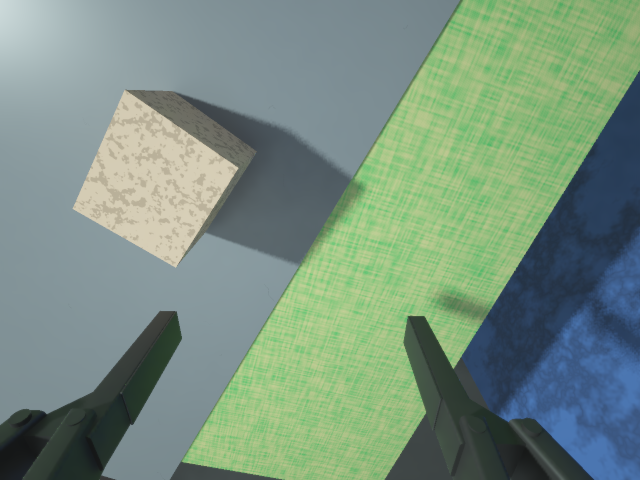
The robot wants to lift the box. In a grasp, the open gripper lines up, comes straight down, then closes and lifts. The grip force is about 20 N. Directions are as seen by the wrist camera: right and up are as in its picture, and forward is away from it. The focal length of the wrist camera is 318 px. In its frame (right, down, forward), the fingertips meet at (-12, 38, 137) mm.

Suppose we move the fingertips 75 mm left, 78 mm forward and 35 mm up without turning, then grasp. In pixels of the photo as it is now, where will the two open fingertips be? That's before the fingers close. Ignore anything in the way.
(120, 242) and (263, 245)

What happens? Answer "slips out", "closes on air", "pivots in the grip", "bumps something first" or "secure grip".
slips out

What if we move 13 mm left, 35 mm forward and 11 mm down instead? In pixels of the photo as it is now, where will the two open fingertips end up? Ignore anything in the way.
(184, 327) and (364, 331)

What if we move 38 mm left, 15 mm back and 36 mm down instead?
(63, 429) and (316, 433)

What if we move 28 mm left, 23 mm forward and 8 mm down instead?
(143, 329) and (336, 333)
